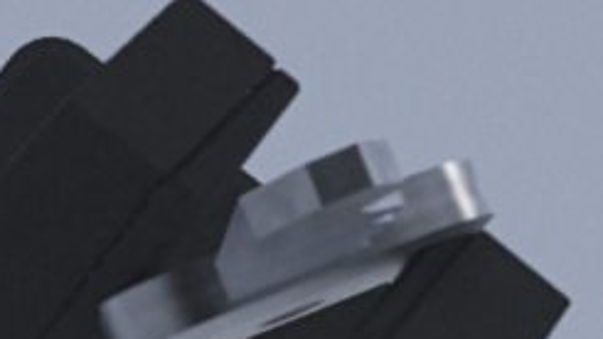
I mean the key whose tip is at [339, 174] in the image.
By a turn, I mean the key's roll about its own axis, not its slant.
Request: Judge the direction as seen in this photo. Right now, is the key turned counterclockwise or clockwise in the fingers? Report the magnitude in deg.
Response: Clockwise, 29°
